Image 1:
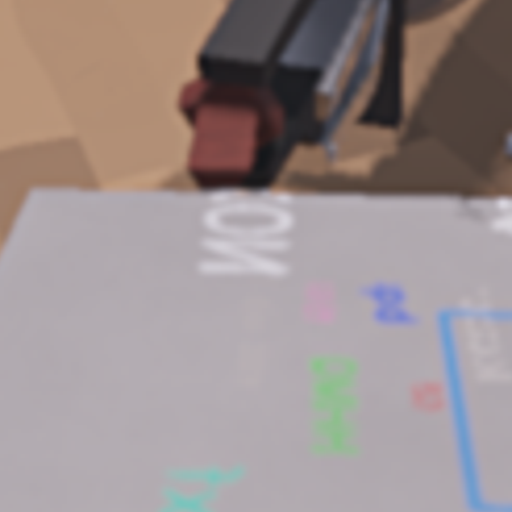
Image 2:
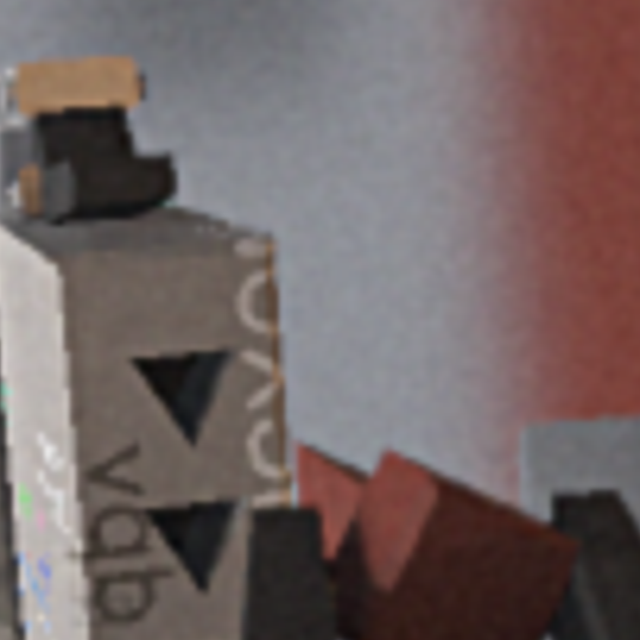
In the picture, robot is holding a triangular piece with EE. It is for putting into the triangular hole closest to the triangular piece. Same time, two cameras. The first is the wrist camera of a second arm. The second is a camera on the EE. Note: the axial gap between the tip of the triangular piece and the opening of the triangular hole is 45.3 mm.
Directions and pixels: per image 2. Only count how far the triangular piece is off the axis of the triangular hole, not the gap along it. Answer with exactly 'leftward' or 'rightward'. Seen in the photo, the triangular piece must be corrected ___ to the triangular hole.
leftward
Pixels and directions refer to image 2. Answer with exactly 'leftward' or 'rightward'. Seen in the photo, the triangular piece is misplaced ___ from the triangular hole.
rightward
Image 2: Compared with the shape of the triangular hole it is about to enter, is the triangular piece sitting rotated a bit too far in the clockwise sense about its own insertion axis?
Yes
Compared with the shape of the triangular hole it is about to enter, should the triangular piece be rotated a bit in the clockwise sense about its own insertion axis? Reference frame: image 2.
No
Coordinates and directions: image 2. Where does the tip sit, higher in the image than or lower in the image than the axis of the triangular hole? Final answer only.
lower
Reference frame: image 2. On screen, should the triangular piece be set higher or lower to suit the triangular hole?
higher
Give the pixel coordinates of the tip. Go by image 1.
(217, 185)
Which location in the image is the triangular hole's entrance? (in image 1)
(163, 291)
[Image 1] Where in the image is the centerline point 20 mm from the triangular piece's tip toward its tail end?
(225, 140)
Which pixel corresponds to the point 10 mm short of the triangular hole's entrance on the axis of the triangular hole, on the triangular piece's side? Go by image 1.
(170, 257)
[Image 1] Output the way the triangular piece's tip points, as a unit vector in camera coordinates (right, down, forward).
[-0.12, 0.41, -0.90]
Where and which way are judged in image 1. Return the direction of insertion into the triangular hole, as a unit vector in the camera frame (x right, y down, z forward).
[-0.12, 0.41, -0.90]
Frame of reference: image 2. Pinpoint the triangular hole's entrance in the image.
(187, 385)
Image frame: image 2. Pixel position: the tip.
(328, 490)
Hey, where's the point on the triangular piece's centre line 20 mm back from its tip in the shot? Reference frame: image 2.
(388, 535)
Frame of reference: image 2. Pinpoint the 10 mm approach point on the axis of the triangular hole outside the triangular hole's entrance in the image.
(204, 398)
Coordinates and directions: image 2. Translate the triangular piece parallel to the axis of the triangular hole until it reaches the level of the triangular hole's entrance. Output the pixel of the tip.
(229, 414)
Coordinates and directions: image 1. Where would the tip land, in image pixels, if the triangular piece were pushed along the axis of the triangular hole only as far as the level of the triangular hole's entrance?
(193, 322)
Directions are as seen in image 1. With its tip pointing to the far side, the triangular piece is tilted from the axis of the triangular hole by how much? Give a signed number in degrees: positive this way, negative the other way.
0.0
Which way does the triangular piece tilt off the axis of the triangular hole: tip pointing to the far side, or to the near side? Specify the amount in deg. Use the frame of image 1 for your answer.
0.0°
